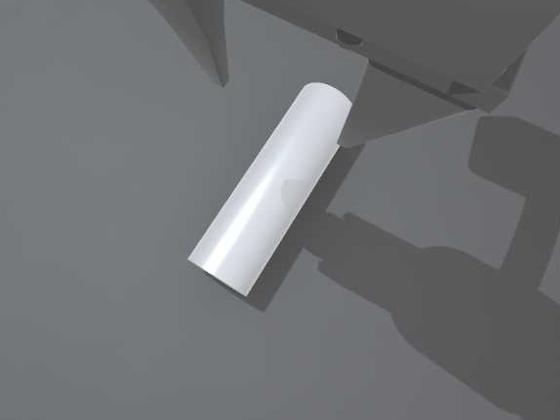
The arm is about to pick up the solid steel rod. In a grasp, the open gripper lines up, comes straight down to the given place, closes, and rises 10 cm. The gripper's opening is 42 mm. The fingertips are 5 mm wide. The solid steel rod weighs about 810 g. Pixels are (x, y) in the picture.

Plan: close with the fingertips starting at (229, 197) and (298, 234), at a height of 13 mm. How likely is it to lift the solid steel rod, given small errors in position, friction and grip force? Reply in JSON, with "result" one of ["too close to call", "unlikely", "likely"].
{"result": "too close to call"}
